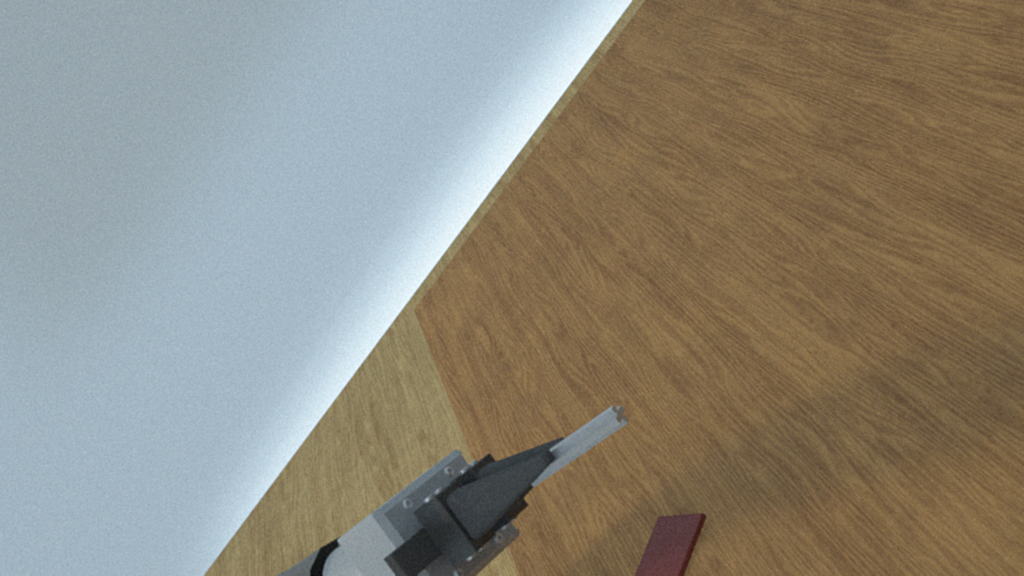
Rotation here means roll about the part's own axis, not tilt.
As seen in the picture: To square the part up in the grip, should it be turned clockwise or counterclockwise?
Clockwise

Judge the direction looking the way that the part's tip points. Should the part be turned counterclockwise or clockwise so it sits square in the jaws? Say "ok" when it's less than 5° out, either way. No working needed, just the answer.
Counterclockwise

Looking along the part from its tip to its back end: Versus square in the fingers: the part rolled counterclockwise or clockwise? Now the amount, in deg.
20° counterclockwise
